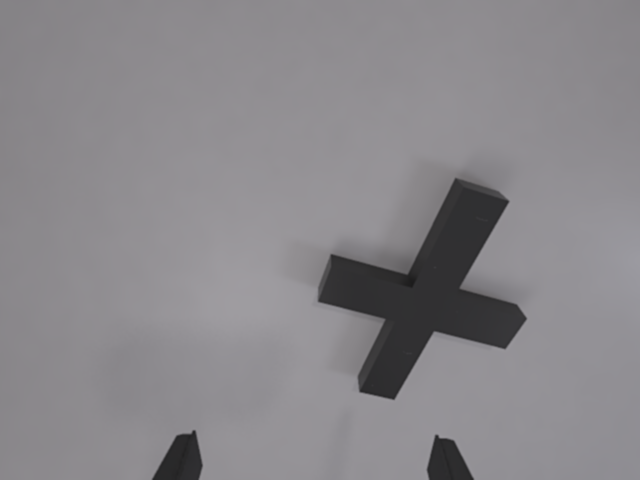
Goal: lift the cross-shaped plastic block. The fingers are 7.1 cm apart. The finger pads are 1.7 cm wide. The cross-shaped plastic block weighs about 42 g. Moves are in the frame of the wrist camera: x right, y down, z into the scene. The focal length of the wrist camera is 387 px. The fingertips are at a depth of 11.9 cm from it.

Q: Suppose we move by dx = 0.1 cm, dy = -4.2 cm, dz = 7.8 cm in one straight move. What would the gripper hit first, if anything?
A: The cross-shaped plastic block

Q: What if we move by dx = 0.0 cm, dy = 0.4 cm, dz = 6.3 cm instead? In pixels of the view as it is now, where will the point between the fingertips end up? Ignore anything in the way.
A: (316, 386)

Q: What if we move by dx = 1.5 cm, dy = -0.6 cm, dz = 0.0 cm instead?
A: (362, 429)
